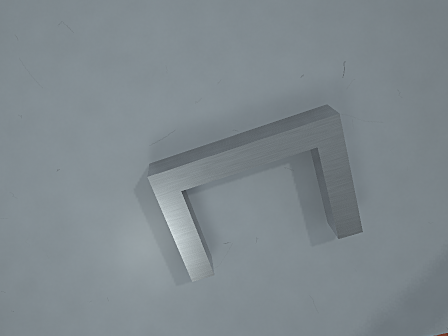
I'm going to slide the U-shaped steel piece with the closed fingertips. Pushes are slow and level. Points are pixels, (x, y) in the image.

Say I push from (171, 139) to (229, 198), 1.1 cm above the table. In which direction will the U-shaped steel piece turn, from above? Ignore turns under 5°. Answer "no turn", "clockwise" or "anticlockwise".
anticlockwise
